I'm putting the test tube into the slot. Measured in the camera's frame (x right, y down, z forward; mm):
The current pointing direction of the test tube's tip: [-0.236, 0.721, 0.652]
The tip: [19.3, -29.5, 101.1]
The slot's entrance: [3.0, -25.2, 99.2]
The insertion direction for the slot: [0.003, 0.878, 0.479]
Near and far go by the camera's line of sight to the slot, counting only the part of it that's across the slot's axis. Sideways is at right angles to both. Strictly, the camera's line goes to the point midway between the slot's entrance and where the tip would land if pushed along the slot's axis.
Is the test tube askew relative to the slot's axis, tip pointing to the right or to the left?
Left
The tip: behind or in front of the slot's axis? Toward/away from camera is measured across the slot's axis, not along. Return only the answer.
Behind
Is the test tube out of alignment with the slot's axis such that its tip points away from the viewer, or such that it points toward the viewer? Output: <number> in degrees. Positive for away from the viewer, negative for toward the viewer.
+12
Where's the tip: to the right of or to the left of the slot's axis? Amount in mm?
Right, 15.8 mm
